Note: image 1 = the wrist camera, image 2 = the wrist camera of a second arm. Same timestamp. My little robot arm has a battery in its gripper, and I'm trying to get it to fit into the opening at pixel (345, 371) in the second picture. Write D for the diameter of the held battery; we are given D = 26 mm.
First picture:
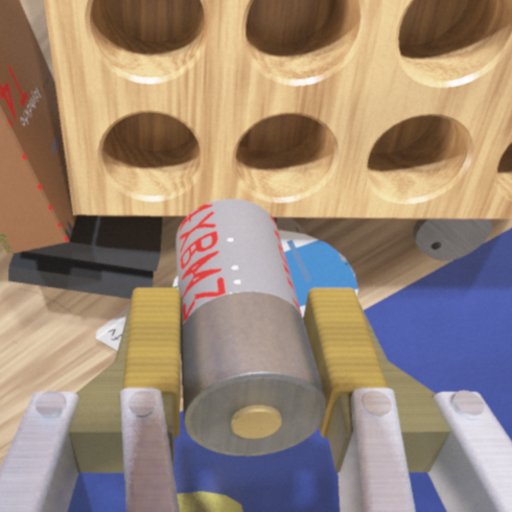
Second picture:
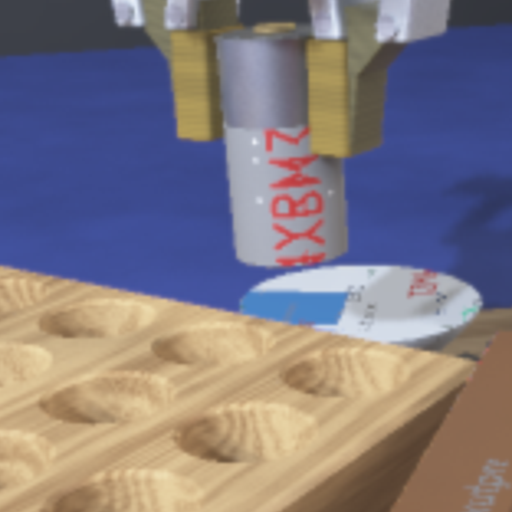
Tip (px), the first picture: (227, 239)
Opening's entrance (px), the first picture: (151, 158)
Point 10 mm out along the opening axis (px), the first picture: (149, 178)
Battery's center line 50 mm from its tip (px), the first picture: (255, 418)
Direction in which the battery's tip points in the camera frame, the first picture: [-0.05, -0.58, 0.81]
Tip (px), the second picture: (292, 252)
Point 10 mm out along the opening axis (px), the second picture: (344, 329)
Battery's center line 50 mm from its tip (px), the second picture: (274, 31)
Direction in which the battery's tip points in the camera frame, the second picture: [0.06, 0.94, 0.34]
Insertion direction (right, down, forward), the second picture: [0.02, 0.93, 0.36]
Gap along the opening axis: 22.4 mm
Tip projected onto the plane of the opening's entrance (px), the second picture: (296, 342)
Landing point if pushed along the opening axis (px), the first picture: (222, 188)
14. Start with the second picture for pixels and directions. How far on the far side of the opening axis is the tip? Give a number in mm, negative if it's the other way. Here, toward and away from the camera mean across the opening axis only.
19.6
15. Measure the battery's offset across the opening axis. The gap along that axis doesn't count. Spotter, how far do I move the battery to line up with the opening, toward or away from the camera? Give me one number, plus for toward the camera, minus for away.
+19.6 mm
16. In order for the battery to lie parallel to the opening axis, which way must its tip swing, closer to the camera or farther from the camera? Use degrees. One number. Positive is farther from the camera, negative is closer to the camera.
1
